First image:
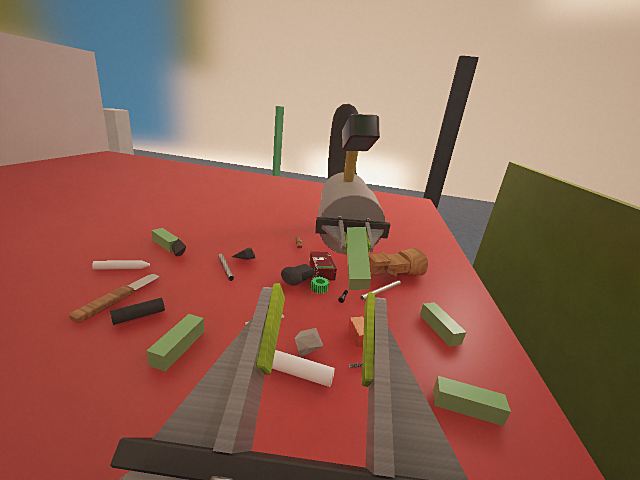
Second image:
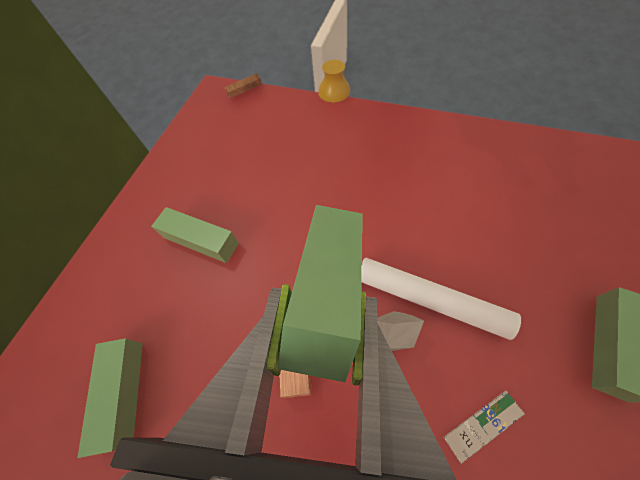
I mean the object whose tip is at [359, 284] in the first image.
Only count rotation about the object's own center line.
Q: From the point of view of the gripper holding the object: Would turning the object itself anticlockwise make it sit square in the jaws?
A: yes
